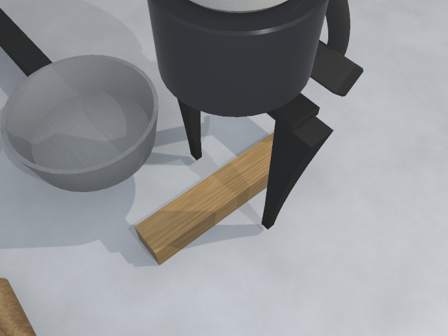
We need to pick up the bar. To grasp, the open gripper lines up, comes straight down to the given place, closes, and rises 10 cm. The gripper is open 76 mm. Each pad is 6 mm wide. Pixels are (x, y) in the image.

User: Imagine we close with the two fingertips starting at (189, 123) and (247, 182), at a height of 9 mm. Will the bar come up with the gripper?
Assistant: No.
